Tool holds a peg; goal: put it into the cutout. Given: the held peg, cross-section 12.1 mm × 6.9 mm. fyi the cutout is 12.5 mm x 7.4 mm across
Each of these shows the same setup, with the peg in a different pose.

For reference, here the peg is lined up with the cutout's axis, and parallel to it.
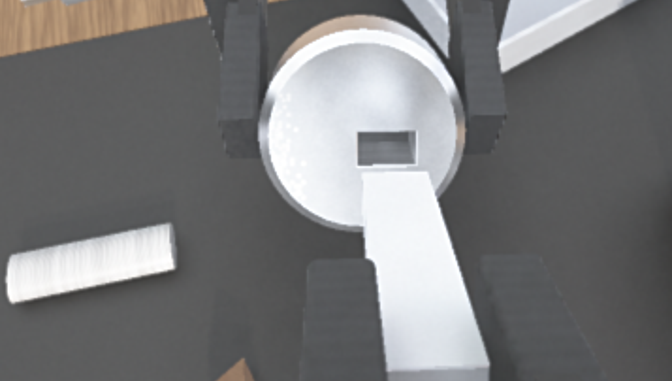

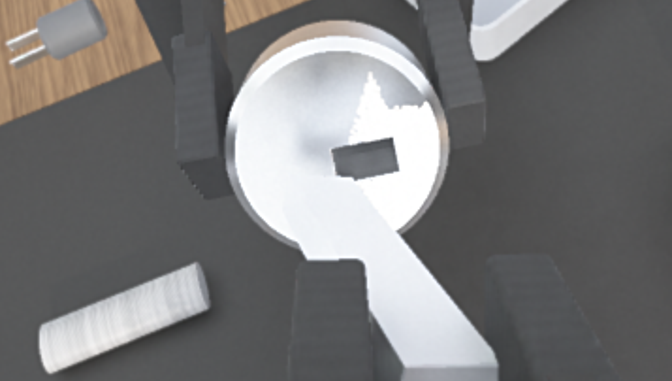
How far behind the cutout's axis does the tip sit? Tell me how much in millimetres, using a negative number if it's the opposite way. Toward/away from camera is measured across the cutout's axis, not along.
1.6
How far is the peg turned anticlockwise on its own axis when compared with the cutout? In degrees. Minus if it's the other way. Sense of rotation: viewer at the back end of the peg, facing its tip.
-21
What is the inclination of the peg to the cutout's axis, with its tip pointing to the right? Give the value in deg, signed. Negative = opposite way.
-15
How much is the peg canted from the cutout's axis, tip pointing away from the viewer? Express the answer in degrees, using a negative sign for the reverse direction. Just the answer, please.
-1
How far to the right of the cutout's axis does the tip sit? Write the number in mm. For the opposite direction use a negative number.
-9.4
